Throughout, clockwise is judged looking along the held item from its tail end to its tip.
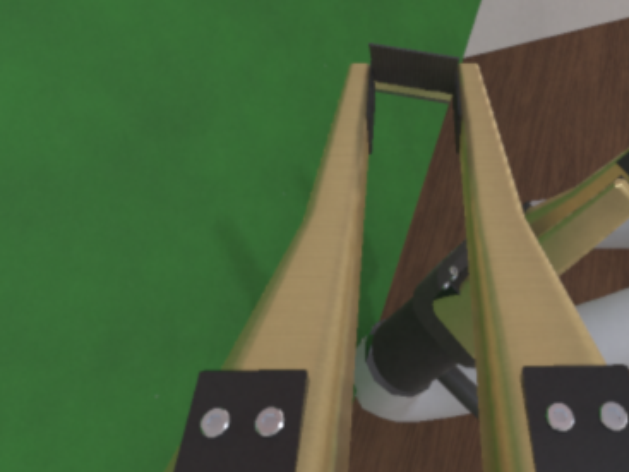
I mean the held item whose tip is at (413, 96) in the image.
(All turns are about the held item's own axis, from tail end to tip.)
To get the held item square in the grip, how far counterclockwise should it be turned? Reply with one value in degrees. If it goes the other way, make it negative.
10
